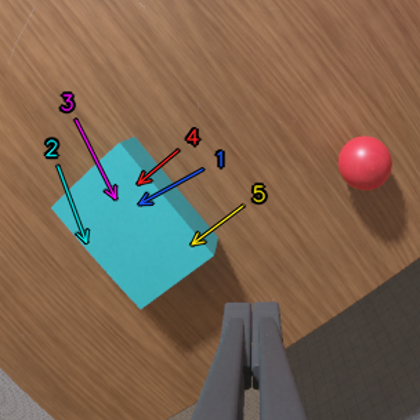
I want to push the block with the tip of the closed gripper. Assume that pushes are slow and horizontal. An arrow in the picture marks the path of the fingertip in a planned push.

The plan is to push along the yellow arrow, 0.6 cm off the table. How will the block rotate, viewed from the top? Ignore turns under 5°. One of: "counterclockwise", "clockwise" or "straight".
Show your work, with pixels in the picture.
The push goes from (243, 205) to (192, 244).
In the picture, it goes mostly left.
The center of mass is at (136, 222). Projected to the push's height, it's at (140, 218).
The push's line passes below the center of mass.
Pushing left, below the center of mass, turns it clockwise.
Answer: clockwise
